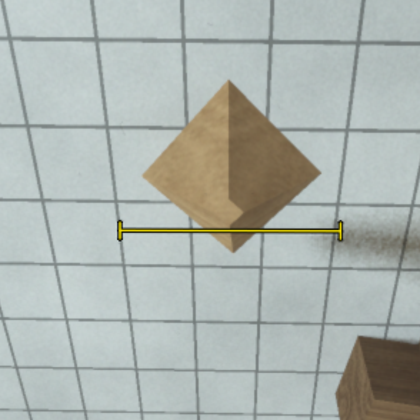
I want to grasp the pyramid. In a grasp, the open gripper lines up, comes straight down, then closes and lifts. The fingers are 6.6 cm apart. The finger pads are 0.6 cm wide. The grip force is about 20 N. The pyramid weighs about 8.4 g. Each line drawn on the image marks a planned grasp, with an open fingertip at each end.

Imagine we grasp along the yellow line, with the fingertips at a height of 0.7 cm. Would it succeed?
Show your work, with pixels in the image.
Open fingertips: [119, 230] and [340, 231]
Way in: clear.
The fingers overlap it by 0.9 cm from their tips.
They meet a corner or a slope.
That's too steep for friction to hold.
Answer: No.
